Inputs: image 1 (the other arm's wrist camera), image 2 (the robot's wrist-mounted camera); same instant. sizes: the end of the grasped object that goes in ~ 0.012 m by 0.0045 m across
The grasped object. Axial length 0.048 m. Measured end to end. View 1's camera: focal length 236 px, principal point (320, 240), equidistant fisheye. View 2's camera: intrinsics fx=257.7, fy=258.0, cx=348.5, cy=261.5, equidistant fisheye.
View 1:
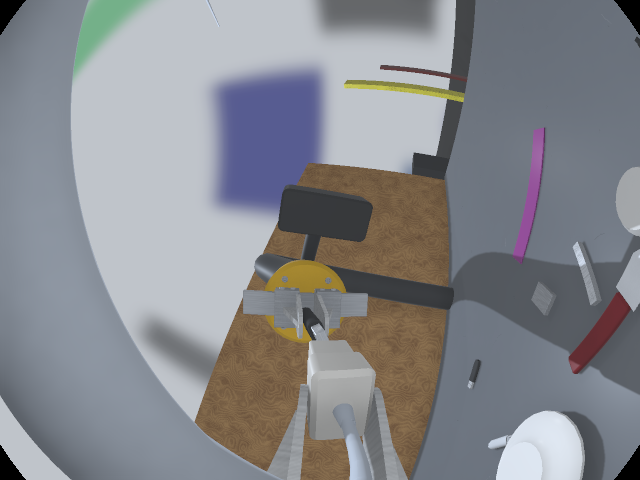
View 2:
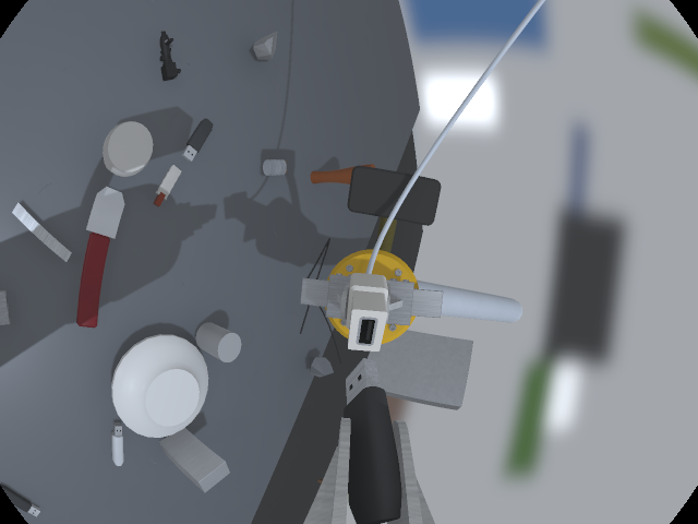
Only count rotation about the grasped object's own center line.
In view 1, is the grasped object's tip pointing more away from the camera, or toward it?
toward
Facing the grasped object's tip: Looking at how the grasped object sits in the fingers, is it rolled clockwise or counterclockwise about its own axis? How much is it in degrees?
24° counterclockwise
